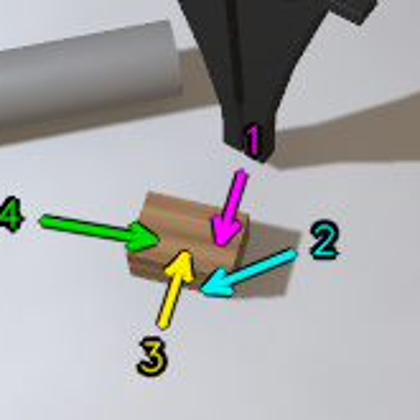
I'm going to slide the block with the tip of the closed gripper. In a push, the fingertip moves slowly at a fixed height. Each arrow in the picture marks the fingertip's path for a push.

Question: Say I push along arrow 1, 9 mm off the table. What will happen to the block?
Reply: It slides, and turns clockwise by about 25° (seen from above).

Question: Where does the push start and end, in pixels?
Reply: From (241, 174) to (220, 241)
